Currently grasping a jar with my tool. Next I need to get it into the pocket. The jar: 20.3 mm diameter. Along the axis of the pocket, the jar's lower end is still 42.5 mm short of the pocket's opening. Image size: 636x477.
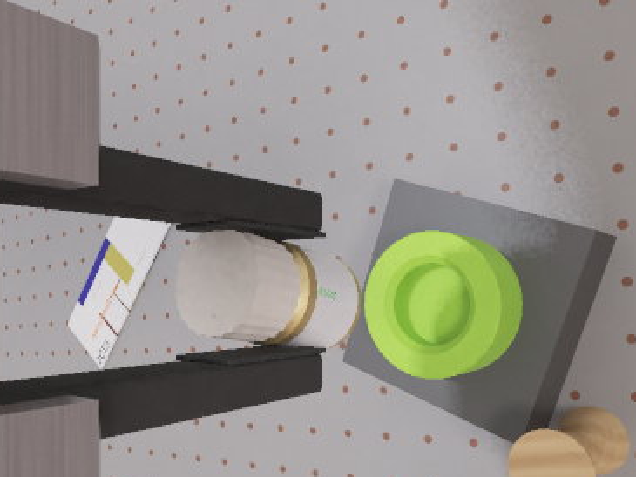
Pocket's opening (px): (427, 304)
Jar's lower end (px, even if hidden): (324, 303)
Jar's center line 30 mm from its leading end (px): (234, 285)
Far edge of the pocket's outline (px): (390, 305)
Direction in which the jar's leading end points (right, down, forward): [0.56, 0.12, 0.82]
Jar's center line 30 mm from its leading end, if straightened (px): (227, 306)
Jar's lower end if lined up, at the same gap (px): (337, 307)
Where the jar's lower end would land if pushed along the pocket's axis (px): (415, 301)
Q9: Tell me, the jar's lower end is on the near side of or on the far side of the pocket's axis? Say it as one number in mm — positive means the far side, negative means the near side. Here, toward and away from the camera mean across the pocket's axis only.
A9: +3.4
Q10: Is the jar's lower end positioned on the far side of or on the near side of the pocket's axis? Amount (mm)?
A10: Far side, 3.4 mm
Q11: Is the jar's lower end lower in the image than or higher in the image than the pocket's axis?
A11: Higher
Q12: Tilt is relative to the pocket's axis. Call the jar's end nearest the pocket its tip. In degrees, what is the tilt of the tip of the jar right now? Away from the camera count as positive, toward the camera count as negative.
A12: +3.0°
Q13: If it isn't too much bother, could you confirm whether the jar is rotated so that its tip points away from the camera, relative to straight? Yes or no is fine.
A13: Yes
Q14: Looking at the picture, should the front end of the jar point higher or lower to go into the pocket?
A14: higher
